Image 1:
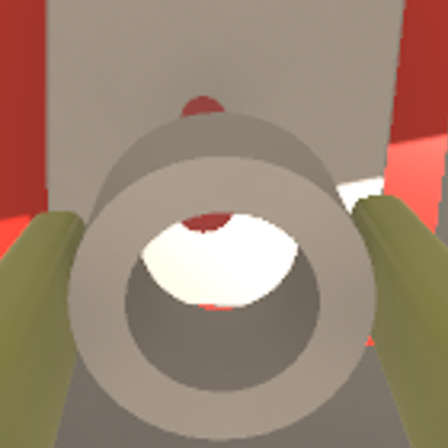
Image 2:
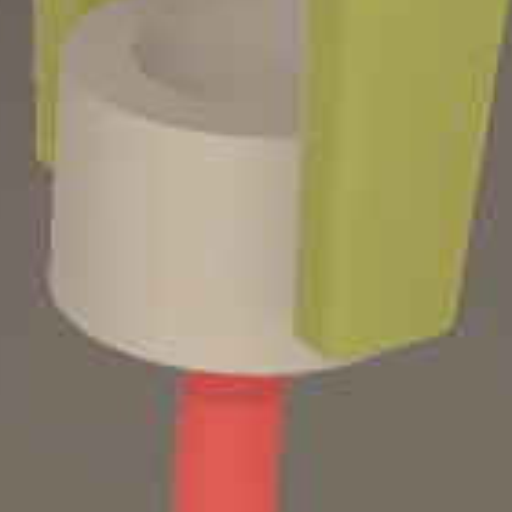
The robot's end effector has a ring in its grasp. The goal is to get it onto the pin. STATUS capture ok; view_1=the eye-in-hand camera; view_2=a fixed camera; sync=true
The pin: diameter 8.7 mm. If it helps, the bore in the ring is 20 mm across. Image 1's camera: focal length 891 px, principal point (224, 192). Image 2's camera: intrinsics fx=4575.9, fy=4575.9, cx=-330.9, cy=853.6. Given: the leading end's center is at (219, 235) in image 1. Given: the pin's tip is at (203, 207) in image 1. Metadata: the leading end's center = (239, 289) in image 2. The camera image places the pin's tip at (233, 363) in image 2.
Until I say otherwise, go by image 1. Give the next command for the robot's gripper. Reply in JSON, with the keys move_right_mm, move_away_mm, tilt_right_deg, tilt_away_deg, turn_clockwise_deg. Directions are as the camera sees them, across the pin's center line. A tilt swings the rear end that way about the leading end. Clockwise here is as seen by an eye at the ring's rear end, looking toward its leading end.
{"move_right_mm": -1.9, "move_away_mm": -1.2, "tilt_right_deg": 0, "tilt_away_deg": 0, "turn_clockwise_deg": 0}
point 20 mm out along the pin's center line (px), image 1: (203, 262)
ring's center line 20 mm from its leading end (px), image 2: (255, 65)
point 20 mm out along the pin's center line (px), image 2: (248, 145)
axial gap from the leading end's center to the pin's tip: 8 mm
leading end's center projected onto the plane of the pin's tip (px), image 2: (233, 375)
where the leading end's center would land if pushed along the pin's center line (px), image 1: (218, 215)
